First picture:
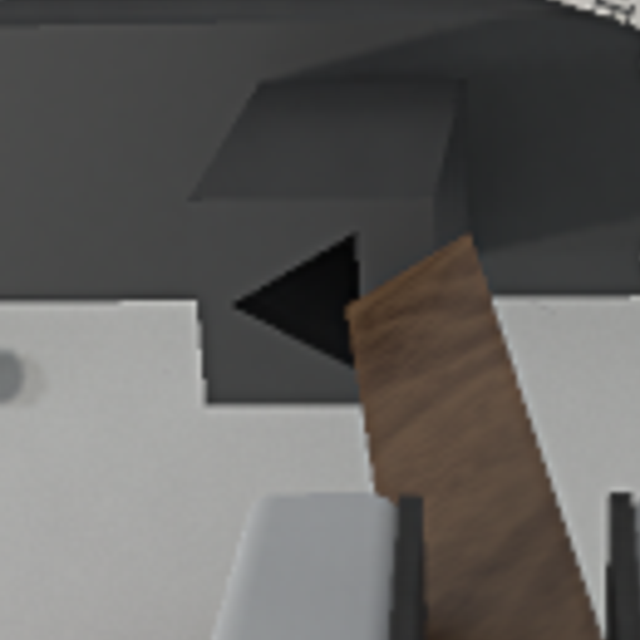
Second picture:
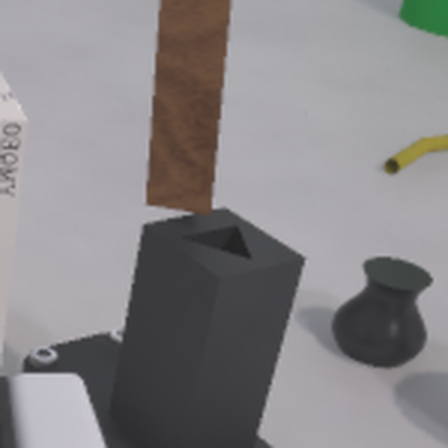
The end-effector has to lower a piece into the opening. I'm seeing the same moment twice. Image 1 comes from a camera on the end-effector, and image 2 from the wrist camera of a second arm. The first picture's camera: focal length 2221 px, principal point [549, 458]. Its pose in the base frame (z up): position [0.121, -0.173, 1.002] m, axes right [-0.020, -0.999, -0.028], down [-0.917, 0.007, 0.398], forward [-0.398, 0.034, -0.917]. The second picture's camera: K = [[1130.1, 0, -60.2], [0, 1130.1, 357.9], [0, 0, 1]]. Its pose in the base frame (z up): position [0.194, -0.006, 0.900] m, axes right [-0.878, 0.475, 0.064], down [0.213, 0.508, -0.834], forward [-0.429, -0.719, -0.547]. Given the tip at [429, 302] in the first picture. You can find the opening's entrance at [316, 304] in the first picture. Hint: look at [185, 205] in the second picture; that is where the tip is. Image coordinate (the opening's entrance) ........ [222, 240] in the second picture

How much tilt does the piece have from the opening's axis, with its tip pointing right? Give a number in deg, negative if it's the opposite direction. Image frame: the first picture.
-9
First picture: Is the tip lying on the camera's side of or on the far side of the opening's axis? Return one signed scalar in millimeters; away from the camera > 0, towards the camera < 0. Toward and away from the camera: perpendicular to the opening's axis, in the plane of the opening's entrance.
-4.4
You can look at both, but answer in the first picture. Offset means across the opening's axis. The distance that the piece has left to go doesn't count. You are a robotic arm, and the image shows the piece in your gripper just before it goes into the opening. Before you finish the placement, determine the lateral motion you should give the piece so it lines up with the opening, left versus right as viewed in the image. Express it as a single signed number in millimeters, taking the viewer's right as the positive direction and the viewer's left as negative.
-9.9 mm
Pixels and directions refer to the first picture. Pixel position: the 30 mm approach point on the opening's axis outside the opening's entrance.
[271, 428]
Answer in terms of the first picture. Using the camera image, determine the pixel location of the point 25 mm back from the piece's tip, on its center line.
[454, 404]
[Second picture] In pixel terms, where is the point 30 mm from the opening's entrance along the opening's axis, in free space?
[257, 85]
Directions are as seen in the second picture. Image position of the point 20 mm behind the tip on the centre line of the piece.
[194, 101]
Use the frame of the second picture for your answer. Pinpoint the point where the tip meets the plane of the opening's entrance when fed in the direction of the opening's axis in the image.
[182, 217]
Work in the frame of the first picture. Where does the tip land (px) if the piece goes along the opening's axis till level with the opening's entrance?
[431, 293]
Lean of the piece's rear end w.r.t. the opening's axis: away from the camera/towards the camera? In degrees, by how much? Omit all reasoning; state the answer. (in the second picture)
7° away
